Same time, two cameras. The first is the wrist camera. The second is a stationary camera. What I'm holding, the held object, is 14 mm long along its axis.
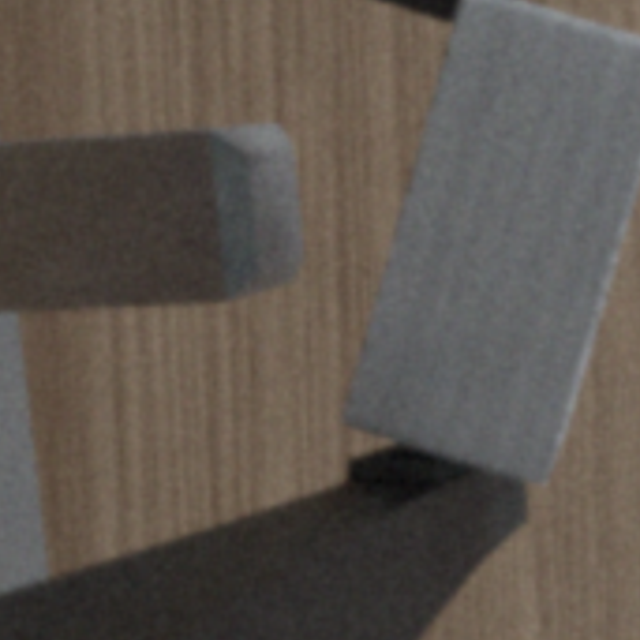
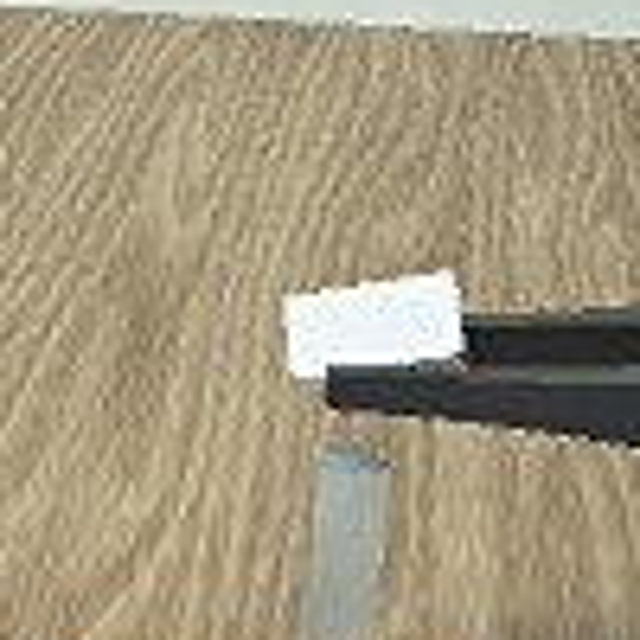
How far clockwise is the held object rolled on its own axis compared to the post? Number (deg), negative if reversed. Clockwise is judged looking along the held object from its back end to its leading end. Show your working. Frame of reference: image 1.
Across its leading end, its midline runs from (372, 400) to (486, 3)
Matched to the post, that would run from (375, 397) to (484, 2)
So it's rolled about 5° clockwise
So: +5

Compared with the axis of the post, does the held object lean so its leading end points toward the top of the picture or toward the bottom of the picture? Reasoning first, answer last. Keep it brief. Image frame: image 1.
Leading end at (428, 203)
10 mm back along its center line: (557, 242)
If it were straight, that would be at (558, 196)
The difference has a component of 46.2 px toward the bottom of the picture
At about 13.56 px/mm, that's 46.2 / 13.56 = 3.4 mm
Its back end leans asin(3.4 / 10) = 20° that way, so its leading end points toward the top of the picture
So: up

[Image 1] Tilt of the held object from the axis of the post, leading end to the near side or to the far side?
near side

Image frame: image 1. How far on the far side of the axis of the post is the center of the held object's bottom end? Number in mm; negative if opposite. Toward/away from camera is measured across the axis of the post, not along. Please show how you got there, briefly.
Image 1: leading end at (428, 203), post at (277, 208)
Image 2: leading end at (380, 373), post at (350, 447)
Let g be the gap along the axis, d the offset away from image 1's camera, and s the offset downward in image 1
s ≈ 0.3 mm
In image 1 it looks 11.1 mm out along the axis: 0.92 g + 0.39 d = 11.1
In image 2 it looks 4.6 mm across the axis (right is positive): -1.0 d - 0.04 s = 4.6
Solving: g = 14.0 mm, d = -4.6 mm
So: -4.6
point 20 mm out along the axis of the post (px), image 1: (522, 194)
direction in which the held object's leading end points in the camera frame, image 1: [-0.96, -0.29, -0.01]
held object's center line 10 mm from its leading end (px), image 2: (372, 318)
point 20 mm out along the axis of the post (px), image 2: (356, 340)
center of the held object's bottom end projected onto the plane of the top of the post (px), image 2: (375, 448)
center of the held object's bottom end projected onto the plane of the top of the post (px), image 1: (253, 213)
